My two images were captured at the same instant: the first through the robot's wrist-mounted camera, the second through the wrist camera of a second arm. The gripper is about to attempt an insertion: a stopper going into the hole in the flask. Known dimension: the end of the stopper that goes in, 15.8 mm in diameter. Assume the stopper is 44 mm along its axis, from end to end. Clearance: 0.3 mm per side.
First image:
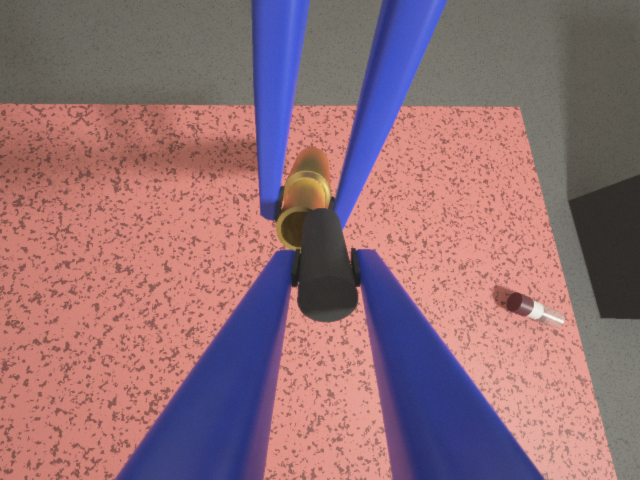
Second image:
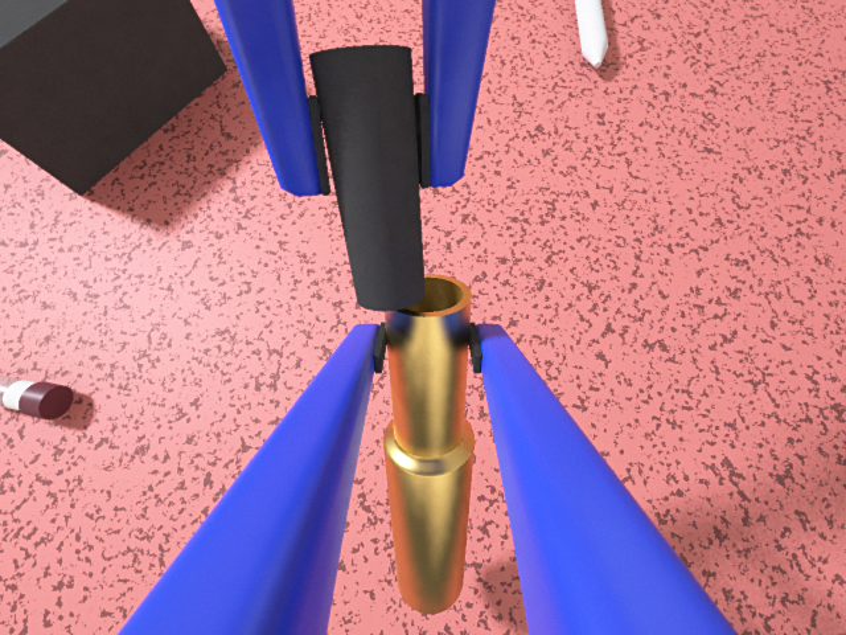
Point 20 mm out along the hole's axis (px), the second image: (426, 207)
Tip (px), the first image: (321, 224)
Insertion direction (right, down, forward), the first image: [0.00, -0.43, 0.90]
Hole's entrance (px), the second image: (427, 293)

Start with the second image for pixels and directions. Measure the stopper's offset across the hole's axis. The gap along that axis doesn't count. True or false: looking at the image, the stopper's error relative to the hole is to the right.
False

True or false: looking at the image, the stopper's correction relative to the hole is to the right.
True
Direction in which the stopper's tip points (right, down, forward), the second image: [0.07, 0.88, 0.47]

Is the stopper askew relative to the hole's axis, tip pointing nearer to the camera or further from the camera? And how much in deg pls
5 degrees nearer

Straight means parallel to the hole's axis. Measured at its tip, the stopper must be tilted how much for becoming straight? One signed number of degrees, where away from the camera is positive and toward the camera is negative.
+5°

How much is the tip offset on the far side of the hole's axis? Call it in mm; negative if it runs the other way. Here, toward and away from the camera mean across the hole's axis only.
-5
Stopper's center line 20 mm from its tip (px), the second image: (379, 201)

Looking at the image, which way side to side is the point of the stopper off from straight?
Right
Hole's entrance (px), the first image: (300, 230)
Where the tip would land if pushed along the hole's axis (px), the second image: (391, 305)
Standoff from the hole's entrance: 2 mm
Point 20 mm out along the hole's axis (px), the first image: (296, 253)
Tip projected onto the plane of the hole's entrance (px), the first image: (321, 222)
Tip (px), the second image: (391, 295)

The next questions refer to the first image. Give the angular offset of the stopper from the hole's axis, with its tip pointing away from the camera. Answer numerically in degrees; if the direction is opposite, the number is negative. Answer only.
-5
